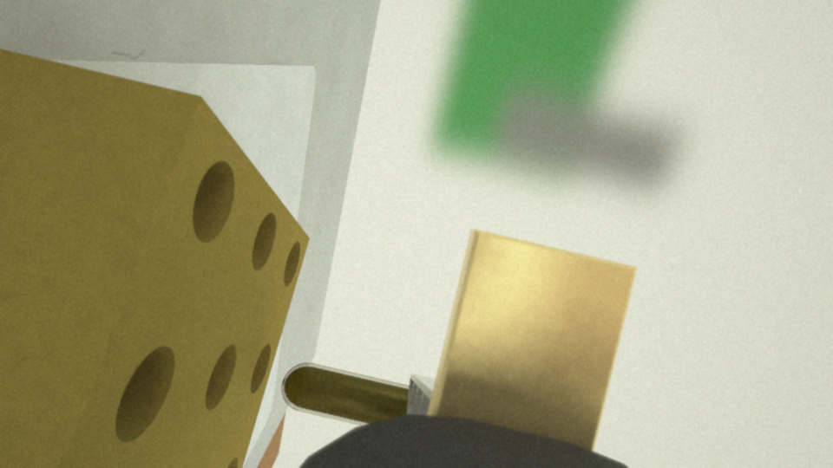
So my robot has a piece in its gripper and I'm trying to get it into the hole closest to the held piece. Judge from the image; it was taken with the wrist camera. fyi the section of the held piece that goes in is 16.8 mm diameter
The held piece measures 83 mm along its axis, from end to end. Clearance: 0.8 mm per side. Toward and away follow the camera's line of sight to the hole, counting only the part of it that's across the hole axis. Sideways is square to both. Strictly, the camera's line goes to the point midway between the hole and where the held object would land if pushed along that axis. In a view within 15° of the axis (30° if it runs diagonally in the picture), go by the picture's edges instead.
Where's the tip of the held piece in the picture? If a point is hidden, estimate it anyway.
(283,381)
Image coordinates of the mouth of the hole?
(261,368)
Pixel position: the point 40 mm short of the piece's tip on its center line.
(392,406)
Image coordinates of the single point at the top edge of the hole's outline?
(269,343)
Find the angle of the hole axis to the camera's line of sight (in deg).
76°
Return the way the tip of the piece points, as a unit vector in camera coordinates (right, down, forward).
[-0.97, -0.23, -0.01]
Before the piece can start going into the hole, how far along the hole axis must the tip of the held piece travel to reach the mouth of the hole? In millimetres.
11 mm
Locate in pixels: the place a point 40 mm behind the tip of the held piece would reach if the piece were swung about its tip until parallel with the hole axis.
(392,406)
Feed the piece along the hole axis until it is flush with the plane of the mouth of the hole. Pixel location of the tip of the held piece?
(253,374)
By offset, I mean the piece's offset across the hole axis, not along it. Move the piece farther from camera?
Yes
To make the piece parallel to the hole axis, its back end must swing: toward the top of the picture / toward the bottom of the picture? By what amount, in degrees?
0°
